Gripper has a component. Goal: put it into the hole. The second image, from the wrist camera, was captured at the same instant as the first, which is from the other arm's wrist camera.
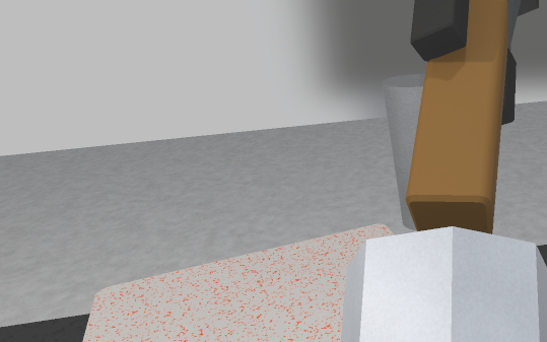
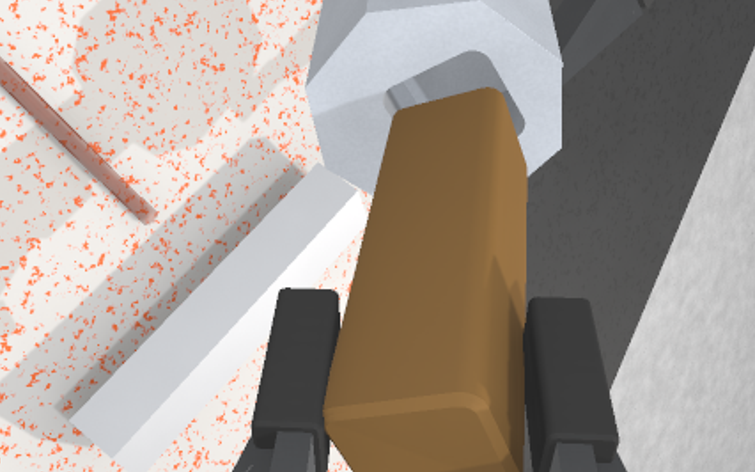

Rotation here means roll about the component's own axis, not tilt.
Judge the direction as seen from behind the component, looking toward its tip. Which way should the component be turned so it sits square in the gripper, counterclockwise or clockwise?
clockwise
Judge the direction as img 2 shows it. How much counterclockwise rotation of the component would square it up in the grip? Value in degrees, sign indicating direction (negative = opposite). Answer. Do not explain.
-22
